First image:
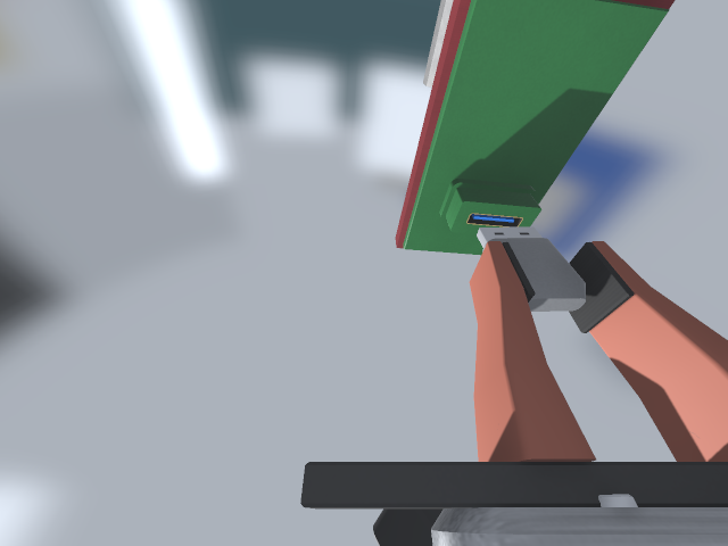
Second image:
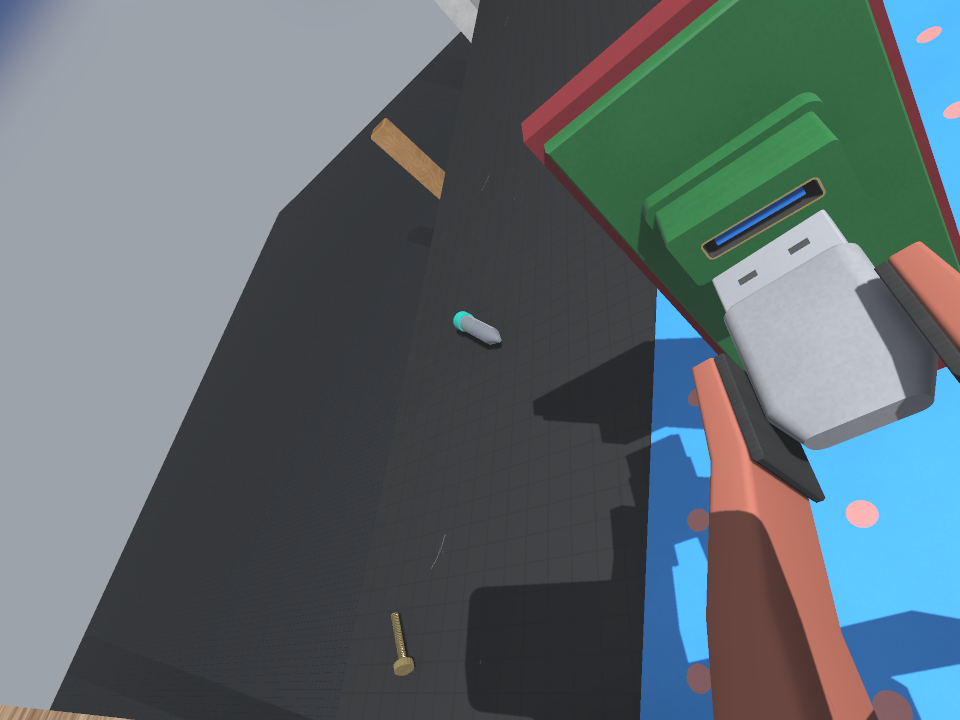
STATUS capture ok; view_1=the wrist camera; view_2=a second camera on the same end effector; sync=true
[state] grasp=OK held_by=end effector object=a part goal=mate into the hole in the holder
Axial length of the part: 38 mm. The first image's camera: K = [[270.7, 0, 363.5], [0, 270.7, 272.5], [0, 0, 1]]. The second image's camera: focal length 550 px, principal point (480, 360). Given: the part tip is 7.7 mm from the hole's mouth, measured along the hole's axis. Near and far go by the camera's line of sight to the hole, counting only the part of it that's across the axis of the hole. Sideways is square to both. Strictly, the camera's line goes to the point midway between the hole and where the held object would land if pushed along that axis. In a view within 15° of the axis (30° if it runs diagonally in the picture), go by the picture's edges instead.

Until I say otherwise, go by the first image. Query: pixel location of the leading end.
(504, 231)
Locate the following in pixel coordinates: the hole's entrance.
(494, 220)
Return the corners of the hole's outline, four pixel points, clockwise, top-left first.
(471, 213), (522, 218), (517, 227), (466, 222)
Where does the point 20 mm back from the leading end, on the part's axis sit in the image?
(527, 264)
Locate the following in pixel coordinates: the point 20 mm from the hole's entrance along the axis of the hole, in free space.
(512, 253)
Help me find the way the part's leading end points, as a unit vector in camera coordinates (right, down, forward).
[-0.01, -0.69, 0.72]
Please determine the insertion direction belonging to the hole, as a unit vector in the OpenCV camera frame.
[0.00, -0.74, 0.67]
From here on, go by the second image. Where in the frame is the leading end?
(768, 251)
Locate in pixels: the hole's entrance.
(760, 221)
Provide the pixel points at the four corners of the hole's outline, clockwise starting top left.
(701, 245), (815, 177), (824, 194), (711, 259)
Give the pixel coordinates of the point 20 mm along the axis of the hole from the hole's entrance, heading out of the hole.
(800, 288)
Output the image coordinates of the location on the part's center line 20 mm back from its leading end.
(813, 330)
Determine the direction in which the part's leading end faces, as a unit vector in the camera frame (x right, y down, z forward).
[-0.05, -0.79, 0.62]
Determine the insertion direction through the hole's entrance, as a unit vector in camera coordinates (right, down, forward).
[-0.01, -0.75, 0.66]
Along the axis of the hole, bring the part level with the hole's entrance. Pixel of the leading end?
(754, 227)
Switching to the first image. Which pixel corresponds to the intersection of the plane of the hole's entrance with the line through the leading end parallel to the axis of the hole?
(498, 219)
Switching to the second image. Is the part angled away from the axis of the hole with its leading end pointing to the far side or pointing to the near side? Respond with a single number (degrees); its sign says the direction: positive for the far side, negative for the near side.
-4
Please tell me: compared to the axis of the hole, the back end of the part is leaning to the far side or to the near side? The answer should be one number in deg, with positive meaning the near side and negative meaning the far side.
-4
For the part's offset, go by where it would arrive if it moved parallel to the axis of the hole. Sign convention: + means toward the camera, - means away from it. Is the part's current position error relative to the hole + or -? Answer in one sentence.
The error is -.
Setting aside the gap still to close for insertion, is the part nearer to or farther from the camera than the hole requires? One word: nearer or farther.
farther
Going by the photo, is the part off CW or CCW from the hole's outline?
It's off 6° CCW.
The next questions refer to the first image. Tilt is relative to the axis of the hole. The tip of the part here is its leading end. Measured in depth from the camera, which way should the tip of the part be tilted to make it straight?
Toward the camera
